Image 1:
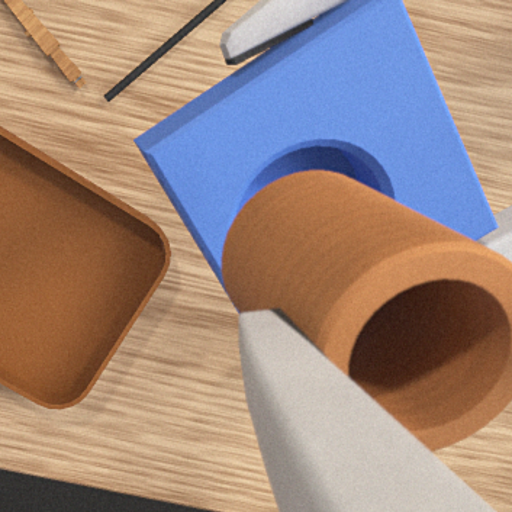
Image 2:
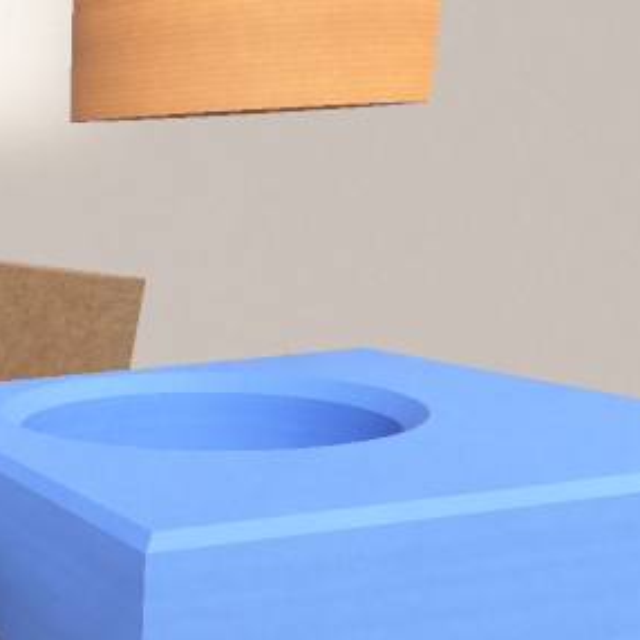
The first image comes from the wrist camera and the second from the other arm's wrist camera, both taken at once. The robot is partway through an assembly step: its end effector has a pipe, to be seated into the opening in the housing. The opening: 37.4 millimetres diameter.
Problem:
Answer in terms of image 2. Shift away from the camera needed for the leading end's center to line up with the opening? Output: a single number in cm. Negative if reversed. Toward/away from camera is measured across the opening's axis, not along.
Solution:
-1.27
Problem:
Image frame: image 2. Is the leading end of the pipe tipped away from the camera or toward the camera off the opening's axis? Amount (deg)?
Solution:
0°
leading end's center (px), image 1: (304, 255)
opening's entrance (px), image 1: (312, 225)
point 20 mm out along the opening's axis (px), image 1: (345, 249)
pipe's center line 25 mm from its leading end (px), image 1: (354, 295)
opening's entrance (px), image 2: (204, 405)
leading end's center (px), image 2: (241, 112)
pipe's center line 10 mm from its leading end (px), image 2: (247, 10)
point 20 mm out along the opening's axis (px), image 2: (213, 206)
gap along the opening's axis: 2.90 cm
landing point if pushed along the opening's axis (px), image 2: (227, 384)
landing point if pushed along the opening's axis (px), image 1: (261, 218)
